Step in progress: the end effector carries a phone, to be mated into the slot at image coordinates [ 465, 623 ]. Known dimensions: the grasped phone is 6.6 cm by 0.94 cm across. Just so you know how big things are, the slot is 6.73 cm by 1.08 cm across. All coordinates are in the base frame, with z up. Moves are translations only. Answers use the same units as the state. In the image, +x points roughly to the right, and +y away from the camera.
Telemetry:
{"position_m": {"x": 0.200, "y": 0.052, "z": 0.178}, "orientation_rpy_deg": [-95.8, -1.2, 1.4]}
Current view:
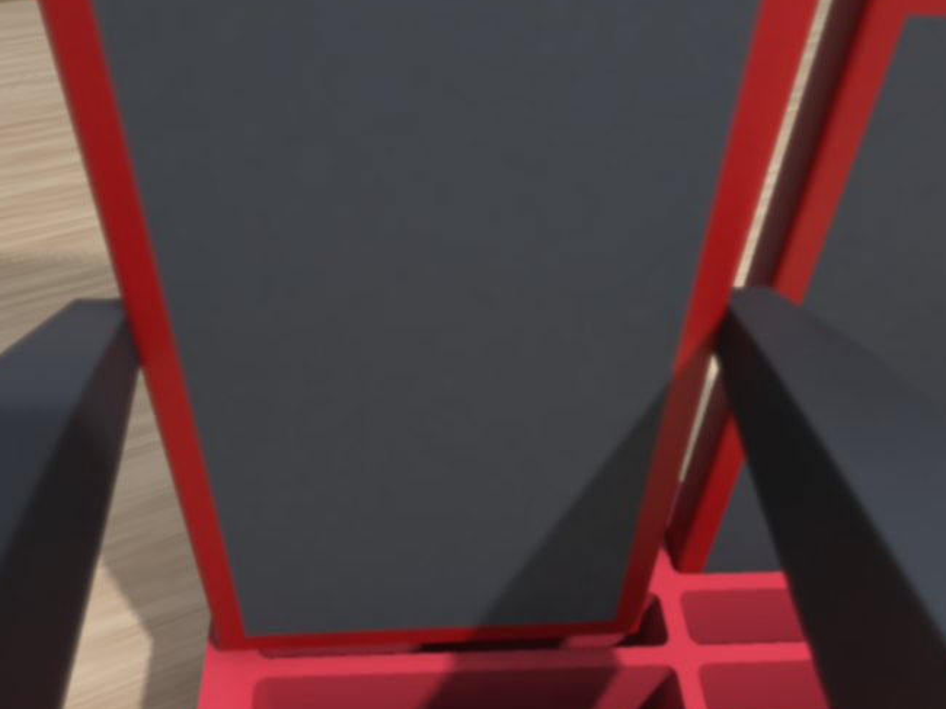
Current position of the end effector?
{"x": 0.200, "y": 0.052, "z": 0.178}

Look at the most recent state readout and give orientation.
[-95.8, -1.2, 1.4]

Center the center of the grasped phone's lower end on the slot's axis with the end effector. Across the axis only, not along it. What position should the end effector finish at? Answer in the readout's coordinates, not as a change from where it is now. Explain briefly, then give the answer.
Now at {"x": 0.200, "y": 0.052, "z": 0.178}
Move by {"x": 0.006, "y": 0.002, "z": 0.000}
x: 0.200 + 0.006 = 0.206
y: 0.052 + 0.002 = 0.054
z: 0.178 + 0.000 = 0.178
So: {"x": 0.206, "y": 0.054, "z": 0.178}

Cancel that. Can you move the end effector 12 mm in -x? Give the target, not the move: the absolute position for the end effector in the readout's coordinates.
{"x": 0.188, "y": 0.052, "z": 0.178}
